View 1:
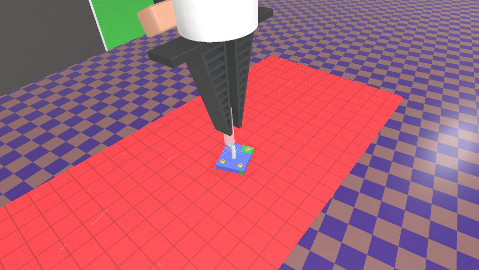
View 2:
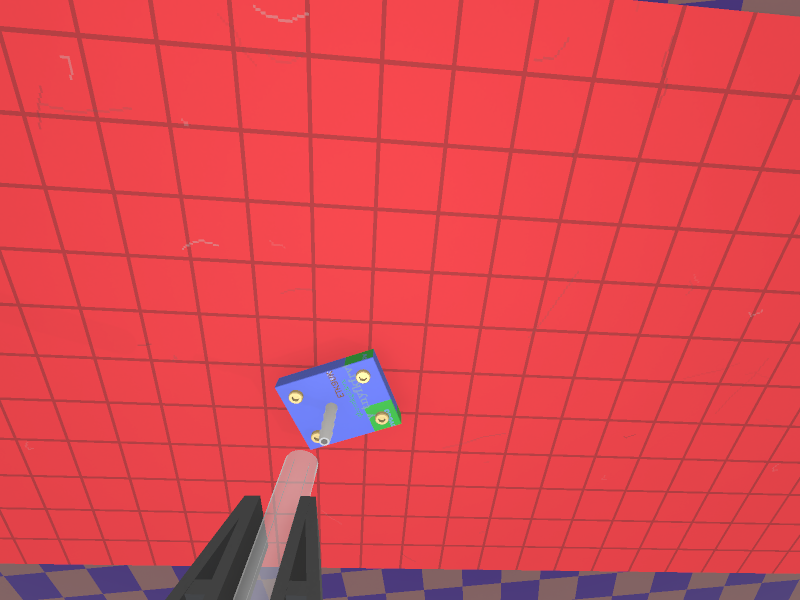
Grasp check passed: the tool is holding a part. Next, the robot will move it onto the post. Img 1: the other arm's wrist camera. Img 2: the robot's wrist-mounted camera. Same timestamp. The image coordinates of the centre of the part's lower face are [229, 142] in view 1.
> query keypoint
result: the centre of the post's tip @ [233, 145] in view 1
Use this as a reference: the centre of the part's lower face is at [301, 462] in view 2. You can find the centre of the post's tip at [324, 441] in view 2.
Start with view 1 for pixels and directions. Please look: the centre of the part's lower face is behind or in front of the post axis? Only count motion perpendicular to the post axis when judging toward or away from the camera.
in front

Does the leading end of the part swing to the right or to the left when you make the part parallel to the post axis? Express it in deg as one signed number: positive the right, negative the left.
-2

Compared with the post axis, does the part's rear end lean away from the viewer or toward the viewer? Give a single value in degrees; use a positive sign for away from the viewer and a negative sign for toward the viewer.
-1

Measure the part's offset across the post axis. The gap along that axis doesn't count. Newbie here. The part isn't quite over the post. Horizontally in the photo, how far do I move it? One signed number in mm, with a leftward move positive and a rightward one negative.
-3 mm

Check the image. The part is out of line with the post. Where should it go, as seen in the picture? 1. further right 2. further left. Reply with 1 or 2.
1
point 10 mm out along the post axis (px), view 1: [232, 138]
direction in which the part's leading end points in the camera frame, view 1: [0.05, 0.76, 0.65]
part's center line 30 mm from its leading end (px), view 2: [267, 572]
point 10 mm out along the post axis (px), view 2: [318, 467]
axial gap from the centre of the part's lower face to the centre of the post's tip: 8 mm
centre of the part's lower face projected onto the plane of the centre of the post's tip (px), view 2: [307, 441]
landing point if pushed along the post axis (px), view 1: [230, 148]

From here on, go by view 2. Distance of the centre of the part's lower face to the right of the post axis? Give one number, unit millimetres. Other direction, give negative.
-5
